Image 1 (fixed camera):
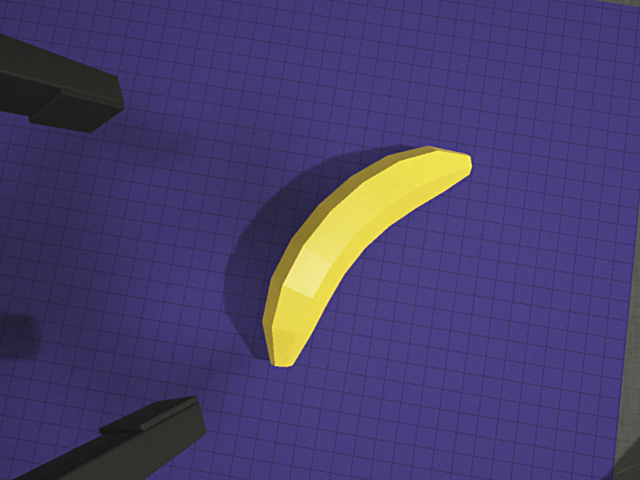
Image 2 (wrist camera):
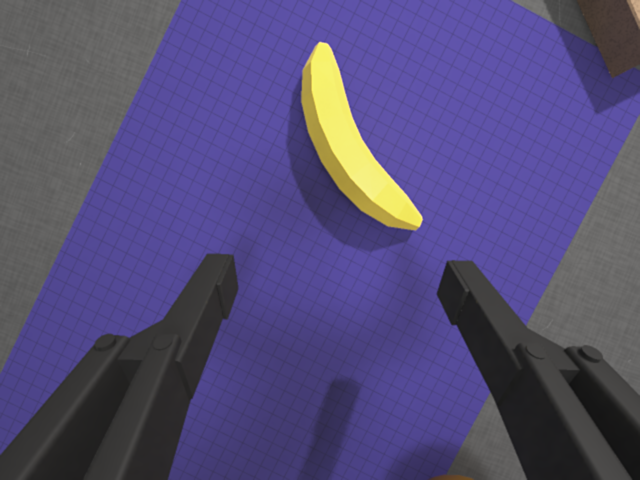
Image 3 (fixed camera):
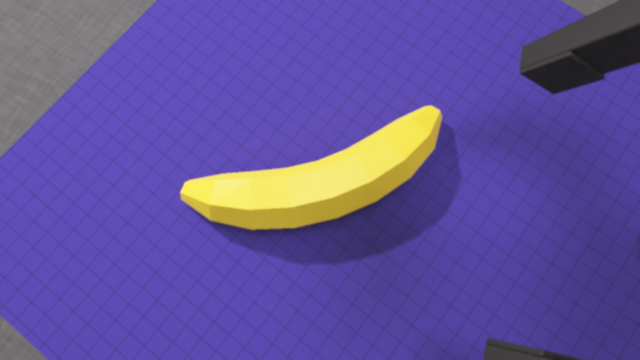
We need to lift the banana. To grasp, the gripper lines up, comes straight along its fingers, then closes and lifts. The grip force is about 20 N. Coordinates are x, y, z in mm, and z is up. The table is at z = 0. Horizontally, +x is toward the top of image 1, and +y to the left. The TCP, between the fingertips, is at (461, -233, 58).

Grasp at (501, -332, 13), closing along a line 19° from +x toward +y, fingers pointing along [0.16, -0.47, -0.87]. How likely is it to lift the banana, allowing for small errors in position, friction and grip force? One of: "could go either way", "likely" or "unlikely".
could go either way
